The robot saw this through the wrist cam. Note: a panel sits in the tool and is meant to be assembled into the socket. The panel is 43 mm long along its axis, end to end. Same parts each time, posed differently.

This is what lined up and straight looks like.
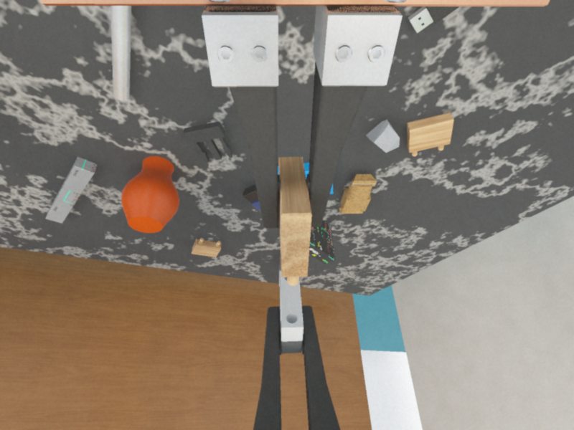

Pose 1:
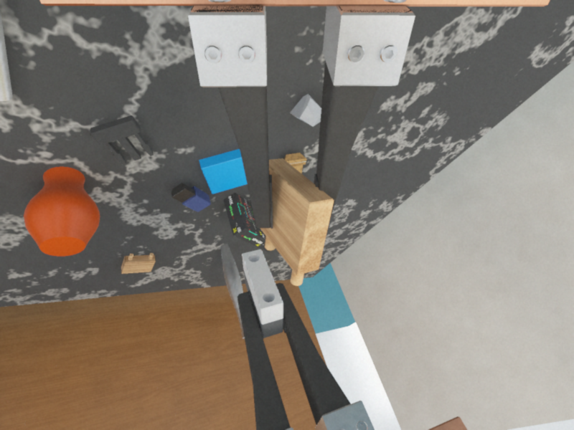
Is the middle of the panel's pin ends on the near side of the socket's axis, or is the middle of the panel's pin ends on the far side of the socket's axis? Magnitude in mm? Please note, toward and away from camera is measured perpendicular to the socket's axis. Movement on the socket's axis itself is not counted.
3 mm to the near side
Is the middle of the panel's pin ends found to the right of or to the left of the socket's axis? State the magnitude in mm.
10 mm right
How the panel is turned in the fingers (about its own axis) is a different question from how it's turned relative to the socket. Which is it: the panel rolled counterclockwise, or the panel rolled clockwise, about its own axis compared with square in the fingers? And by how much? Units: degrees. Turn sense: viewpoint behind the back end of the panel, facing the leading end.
26° counterclockwise
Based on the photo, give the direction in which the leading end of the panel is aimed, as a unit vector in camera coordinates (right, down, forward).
[-0.12, 0.85, 0.52]

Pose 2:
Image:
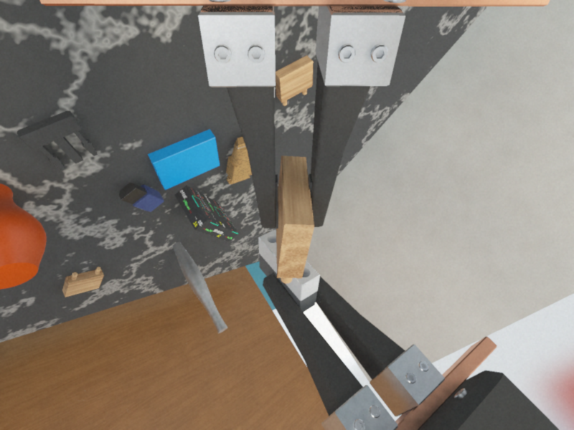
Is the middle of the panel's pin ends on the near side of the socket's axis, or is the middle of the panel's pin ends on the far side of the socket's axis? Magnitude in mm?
2 mm to the near side
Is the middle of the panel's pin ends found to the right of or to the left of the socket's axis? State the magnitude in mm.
1 mm left
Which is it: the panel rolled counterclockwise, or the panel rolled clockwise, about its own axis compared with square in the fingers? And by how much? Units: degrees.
0°
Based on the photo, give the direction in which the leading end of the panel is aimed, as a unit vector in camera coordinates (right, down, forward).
[-0.10, 0.68, 0.73]

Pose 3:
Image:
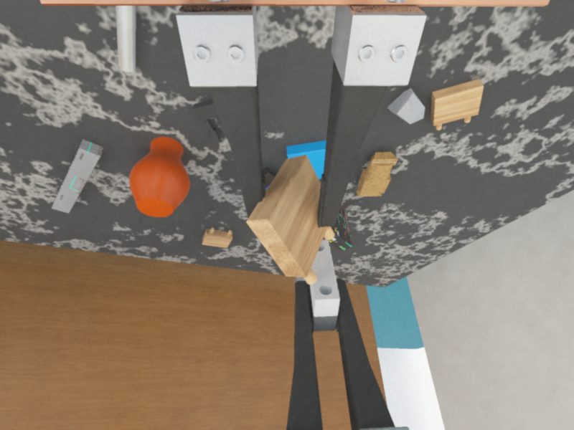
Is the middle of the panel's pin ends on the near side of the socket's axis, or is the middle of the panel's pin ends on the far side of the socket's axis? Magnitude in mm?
3 mm to the far side
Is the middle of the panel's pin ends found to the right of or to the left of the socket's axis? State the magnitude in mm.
0 mm
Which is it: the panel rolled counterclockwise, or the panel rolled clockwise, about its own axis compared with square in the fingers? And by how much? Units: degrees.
28° clockwise
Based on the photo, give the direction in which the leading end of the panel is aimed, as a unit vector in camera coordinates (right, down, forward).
[0.45, 0.71, 0.54]

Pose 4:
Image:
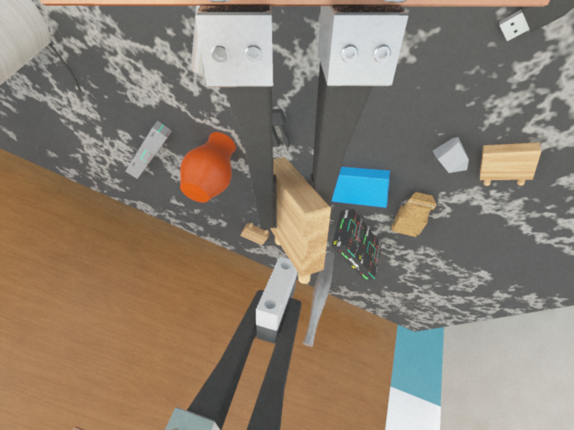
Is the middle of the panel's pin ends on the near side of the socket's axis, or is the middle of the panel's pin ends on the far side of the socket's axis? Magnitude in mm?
0 mm
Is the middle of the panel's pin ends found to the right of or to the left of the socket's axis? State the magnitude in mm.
5 mm right
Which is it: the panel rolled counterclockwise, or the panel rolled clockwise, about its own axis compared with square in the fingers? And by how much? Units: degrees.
22° counterclockwise
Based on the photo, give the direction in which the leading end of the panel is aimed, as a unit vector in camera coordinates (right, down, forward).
[-0.01, 0.77, 0.64]

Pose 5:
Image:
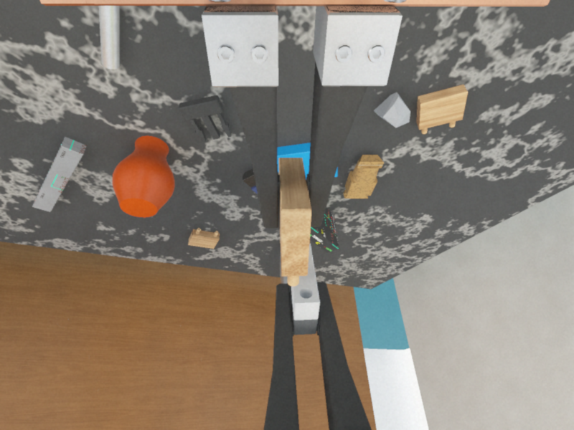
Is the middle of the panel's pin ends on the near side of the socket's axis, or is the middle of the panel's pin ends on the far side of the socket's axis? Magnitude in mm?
3 mm to the far side
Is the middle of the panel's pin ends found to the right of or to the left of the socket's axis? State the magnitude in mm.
5 mm left
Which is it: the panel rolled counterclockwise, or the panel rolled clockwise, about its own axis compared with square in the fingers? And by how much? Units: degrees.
0°
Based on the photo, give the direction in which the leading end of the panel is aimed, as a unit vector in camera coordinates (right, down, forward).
[0.00, 0.80, 0.60]

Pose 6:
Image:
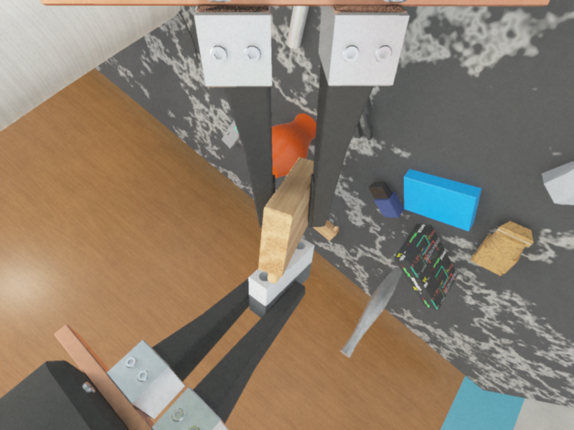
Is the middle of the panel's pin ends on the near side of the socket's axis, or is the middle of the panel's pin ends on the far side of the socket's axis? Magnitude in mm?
0 mm
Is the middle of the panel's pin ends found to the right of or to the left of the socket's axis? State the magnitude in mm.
0 mm
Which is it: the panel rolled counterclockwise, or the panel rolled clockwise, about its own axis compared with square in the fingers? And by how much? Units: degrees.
22° clockwise
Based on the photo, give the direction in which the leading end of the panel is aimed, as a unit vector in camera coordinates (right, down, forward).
[-0.12, 0.75, 0.65]

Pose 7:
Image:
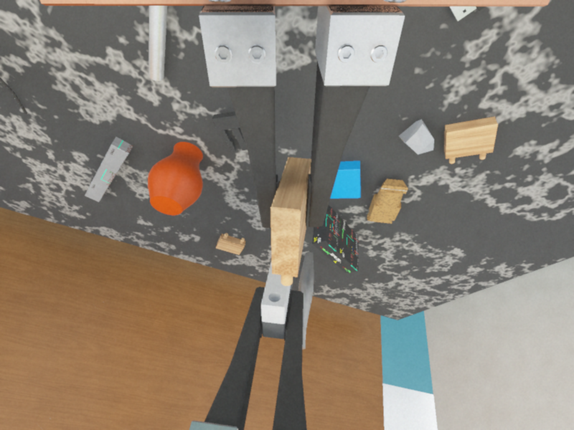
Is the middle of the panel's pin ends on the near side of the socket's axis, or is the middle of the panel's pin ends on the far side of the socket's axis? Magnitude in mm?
0 mm
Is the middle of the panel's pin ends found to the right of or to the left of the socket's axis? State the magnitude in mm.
6 mm right
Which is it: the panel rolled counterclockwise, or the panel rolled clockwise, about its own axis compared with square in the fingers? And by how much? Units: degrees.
11° clockwise
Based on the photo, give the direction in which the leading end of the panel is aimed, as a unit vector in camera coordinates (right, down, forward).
[-0.01, 0.80, 0.60]
